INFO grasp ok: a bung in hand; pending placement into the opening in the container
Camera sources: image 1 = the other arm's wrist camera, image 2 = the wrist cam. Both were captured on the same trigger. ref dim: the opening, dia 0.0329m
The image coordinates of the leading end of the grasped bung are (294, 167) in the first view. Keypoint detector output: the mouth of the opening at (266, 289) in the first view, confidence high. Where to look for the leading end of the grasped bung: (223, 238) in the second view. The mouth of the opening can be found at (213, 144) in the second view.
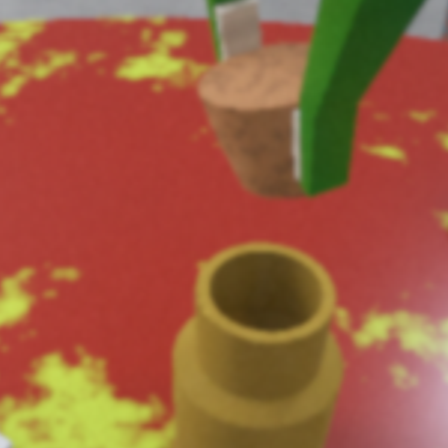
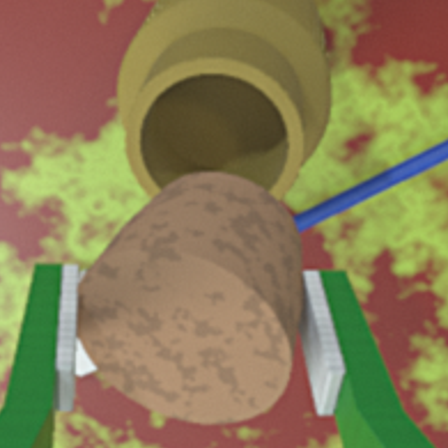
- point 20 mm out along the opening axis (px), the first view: (271, 237)
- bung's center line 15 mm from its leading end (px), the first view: (283, 113)
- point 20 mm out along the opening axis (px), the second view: (205, 181)
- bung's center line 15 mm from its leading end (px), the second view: (198, 295)
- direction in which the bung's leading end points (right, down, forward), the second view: [0.33, -0.51, 0.79]
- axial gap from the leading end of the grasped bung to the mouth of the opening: 46 mm
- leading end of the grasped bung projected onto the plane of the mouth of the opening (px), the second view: (237, 141)
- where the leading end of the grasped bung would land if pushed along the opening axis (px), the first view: (278, 300)

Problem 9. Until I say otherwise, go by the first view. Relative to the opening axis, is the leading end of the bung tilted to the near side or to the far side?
near side

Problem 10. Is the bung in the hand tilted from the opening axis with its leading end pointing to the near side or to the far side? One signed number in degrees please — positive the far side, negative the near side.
-4

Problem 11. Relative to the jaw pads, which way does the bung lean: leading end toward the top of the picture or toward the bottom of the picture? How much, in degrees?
21° down

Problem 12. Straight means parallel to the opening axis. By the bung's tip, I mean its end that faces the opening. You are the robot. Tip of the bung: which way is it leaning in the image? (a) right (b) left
a

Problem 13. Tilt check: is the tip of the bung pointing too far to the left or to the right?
right

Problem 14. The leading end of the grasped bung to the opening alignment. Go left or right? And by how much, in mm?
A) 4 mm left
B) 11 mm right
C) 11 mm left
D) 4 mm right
A

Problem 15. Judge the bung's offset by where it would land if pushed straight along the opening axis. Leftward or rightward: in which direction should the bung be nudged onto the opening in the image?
Leftward

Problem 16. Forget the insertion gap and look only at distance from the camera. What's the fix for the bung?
Move it away from the camera.

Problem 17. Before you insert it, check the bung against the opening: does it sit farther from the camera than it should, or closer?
Closer

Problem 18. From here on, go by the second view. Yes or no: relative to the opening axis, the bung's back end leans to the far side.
yes

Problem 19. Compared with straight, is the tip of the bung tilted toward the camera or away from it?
The tip is tilted 12° toward the camera.
